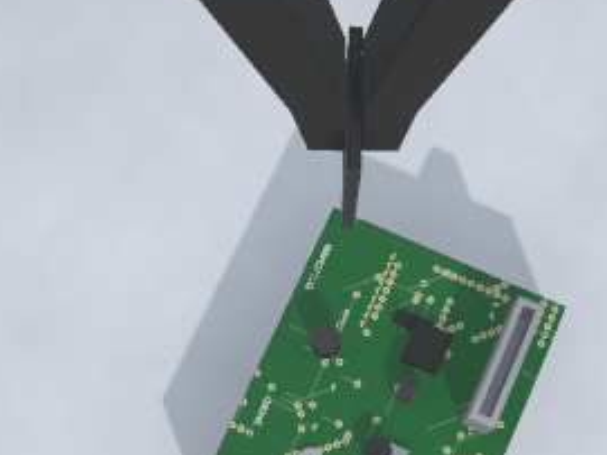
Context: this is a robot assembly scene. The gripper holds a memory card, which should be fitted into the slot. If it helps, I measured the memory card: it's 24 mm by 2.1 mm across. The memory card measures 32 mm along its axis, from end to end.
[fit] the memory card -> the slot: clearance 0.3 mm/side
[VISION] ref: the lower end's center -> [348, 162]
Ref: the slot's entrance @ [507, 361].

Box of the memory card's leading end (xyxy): [341, 100, 354, 227]
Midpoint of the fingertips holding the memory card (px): [353, 114]

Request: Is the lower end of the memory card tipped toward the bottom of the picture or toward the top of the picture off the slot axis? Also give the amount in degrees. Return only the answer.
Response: 0°

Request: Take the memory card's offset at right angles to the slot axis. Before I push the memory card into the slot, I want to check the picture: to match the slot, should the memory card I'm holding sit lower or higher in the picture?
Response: lower

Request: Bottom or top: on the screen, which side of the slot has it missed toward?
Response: top
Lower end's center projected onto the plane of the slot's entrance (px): [348, 219]
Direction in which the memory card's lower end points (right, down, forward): [-0.03, 0.36, 0.93]
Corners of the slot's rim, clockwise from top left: [523, 305], [535, 310], [490, 418], [478, 413]

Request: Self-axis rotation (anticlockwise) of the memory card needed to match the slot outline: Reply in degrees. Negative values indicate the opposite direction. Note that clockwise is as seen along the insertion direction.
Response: -24
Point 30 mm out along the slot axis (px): [529, 337]
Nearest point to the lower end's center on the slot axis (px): [537, 329]
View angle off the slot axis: 11°
